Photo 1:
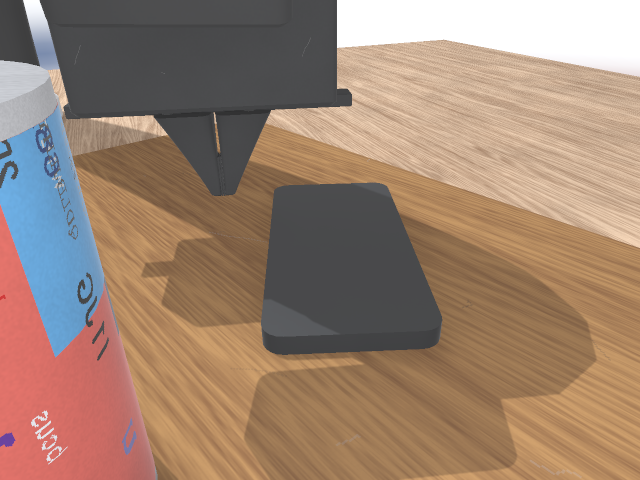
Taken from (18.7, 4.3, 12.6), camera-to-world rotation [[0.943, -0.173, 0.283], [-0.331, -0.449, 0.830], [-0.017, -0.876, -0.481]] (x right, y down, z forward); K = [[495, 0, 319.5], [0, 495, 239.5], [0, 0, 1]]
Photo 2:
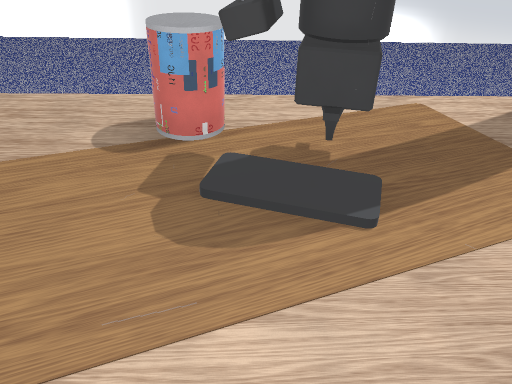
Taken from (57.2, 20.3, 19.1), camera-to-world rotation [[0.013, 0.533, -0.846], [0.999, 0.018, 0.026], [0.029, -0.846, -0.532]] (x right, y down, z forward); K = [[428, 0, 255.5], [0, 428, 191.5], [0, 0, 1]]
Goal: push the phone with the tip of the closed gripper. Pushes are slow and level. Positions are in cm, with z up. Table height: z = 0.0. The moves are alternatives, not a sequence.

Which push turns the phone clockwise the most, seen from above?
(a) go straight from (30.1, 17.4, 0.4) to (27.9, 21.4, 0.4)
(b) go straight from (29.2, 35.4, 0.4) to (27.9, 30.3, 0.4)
(a)

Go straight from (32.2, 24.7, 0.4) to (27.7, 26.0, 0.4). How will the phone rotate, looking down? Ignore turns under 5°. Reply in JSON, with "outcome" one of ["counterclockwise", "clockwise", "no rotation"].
{"outcome": "counterclockwise"}

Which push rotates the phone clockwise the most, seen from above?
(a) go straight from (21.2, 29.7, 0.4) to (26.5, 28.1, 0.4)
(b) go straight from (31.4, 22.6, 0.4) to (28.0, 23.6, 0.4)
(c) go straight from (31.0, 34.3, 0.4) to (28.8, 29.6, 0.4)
(a)

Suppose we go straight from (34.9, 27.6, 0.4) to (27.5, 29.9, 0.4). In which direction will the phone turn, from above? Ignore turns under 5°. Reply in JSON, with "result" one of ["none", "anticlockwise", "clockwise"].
{"result": "anticlockwise"}
